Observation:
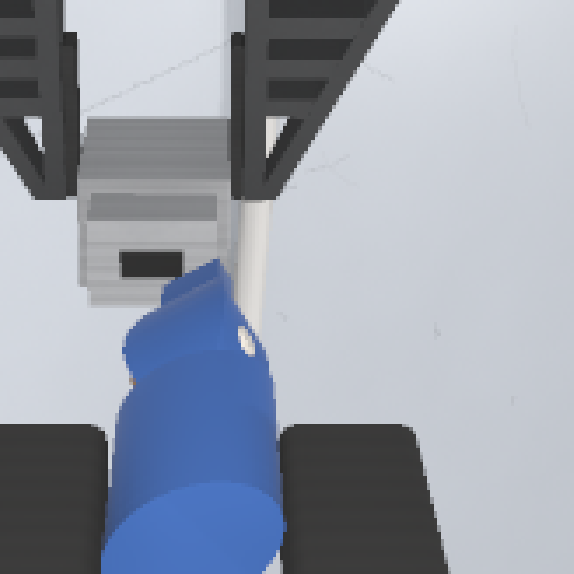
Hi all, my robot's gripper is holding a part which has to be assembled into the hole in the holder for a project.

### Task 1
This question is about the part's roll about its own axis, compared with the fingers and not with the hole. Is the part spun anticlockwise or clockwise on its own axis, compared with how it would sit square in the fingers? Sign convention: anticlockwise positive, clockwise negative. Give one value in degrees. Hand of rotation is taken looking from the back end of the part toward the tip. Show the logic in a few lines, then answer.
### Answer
Across its tip, its midline runs from (169, 296) to (225, 268)
Square in the fingers, that would run from (165, 282) to (229, 282)
So it's rolled about 30° anticlockwise
Answer: 30

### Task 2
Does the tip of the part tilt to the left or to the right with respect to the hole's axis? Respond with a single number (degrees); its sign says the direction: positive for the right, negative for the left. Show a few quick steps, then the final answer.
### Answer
Tip at (197, 282)
30 mm back along its center line: (194, 450)
If it were straight, that would be at (195, 464)
The difference has a component of 1.9 px to the left
At about 12.41 px/mm, that's 1.9 / 12.41 = 0.2 mm
Its back end leans asin(0.2 / 30) = 0° that way
Answer: 0

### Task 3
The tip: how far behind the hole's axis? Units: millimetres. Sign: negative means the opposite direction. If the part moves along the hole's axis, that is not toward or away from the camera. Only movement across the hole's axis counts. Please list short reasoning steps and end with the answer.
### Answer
Tip at (197, 282), hole at (152, 264)
Gap along the axis ≈ 5.9 mm
Pushed straight in, it lands at (198, 254)
Its miss has a component of 11.7 px toward the viewer
Scale that way ≈ 8.68 px/mm
Offset = 11.7 / 8.68 = 1.3 mm
Answer: -1.3

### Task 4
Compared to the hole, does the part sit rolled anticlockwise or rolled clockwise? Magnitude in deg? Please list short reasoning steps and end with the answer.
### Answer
Across its tip, its midline runs from (169, 296) to (225, 268)
Matched to the hole, that would run from (165, 282) to (229, 282)
So it's rolled about 30° anticlockwise
Answer: 30° anticlockwise

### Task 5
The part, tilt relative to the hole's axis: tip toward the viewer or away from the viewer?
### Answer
Away

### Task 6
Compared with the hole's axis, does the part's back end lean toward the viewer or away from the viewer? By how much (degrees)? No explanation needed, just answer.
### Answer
2° toward

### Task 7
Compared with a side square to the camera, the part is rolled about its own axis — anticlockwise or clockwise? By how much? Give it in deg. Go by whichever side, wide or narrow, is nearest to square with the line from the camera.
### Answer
31° anticlockwise
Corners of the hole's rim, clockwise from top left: (119, 250), (184, 250), (184, 278), (120, 277)
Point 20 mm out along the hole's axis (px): (144, 369)
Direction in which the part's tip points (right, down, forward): [0.01, -0.30, 0.95]
